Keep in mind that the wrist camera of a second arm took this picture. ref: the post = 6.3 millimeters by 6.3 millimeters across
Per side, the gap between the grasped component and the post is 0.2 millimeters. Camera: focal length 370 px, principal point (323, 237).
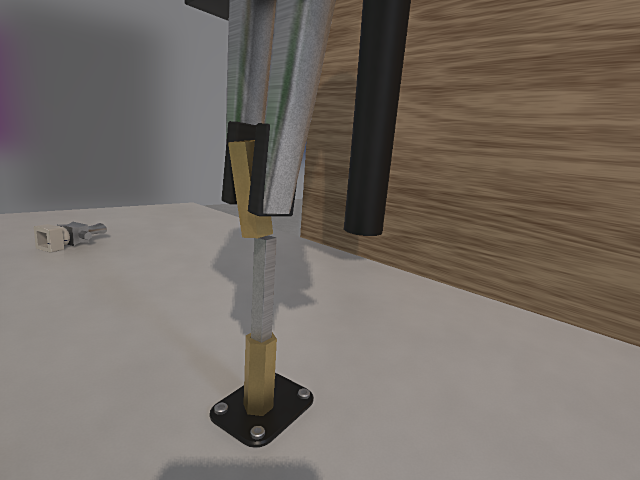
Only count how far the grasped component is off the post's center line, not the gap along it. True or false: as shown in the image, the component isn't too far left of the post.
False
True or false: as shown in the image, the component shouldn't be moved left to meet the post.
True
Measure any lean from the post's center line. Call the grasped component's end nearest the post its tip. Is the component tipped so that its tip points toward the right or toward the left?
Its tip points toward the right.
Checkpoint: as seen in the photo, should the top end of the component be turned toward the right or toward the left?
right
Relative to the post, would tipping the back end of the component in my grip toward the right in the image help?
Yes
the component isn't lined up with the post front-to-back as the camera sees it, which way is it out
forward, toward the camera
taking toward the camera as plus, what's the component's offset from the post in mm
+3 mm
